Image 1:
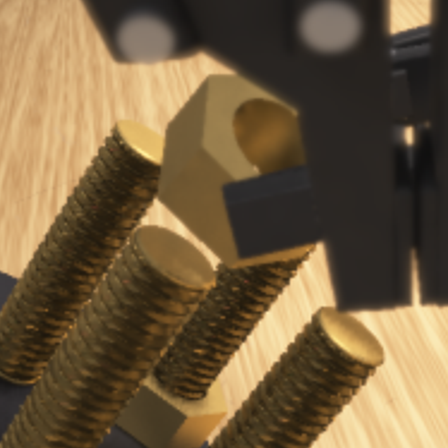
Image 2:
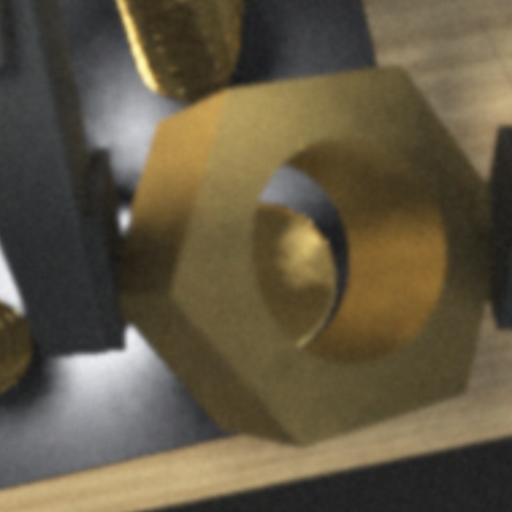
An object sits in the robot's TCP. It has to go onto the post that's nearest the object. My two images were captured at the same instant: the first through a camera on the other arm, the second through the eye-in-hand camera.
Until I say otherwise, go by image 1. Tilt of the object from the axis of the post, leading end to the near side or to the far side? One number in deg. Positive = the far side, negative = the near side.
24
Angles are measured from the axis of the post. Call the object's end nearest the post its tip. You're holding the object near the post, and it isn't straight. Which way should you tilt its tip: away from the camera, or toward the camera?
toward
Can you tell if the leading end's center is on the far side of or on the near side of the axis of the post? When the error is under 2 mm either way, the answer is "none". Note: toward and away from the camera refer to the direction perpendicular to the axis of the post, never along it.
none
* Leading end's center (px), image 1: (232, 192)
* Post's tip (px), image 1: (177, 253)
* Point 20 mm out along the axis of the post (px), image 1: (231, 176)
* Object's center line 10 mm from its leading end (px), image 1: (260, 164)
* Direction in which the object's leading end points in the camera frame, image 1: [-0.60, 0.50, 0.62]
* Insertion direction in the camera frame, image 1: [-0.59, 0.75, 0.28]
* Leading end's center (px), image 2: (266, 259)
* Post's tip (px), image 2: (258, 280)
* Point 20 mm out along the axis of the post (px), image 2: (267, 278)
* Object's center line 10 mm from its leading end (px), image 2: (314, 254)
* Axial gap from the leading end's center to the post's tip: 17.3 mm
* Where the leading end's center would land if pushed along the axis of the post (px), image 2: (259, 264)
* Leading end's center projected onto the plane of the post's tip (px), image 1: (185, 258)
